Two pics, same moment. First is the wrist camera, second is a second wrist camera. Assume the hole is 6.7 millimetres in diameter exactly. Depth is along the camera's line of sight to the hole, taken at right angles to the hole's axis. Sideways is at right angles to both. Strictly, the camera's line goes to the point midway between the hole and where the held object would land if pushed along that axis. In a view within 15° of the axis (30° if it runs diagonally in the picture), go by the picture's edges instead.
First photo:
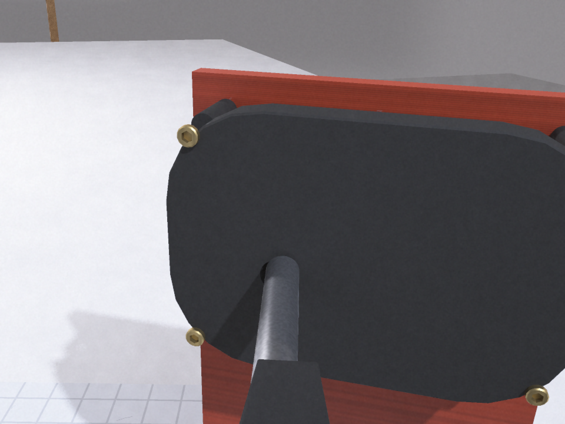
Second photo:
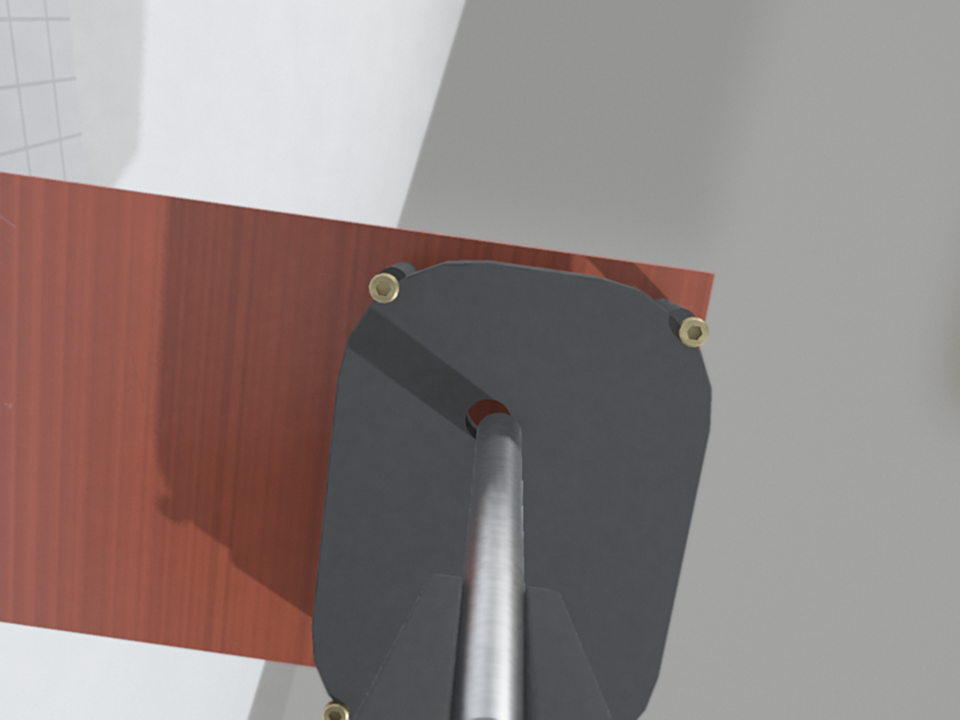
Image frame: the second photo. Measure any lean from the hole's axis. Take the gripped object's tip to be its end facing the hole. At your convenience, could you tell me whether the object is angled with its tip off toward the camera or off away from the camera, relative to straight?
Toward
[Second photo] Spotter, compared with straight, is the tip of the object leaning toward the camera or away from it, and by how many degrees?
Toward the camera, 11°
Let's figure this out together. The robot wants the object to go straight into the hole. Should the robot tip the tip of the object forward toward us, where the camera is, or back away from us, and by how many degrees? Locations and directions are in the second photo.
Back away from us, 11 degrees.
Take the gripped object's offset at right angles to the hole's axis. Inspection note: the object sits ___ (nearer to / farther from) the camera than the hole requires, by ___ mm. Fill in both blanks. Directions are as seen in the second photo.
Farther from, 1.5 mm
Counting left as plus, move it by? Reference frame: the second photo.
1.6 mm
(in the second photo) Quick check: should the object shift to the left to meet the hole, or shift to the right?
It should shift to the left.
